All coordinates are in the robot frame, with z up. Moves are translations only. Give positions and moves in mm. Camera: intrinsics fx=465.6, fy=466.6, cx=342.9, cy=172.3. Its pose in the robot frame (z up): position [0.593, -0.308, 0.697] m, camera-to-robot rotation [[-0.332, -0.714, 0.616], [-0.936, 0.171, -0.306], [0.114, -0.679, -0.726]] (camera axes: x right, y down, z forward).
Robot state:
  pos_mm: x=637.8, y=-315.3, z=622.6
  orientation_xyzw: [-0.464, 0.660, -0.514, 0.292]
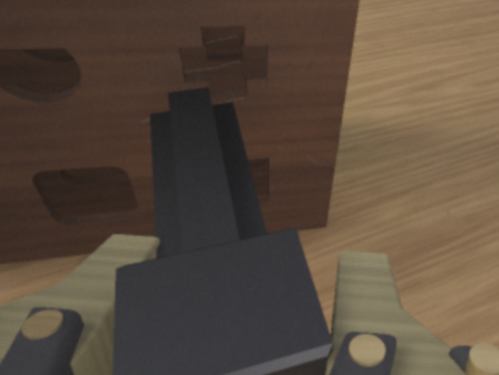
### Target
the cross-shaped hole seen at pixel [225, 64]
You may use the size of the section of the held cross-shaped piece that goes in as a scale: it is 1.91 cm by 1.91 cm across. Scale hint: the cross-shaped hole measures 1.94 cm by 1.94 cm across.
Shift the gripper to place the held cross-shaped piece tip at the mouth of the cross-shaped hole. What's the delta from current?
x=3.1, y=-8.7, z=13.8

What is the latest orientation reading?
[-0.464, 0.660, -0.514, 0.292]
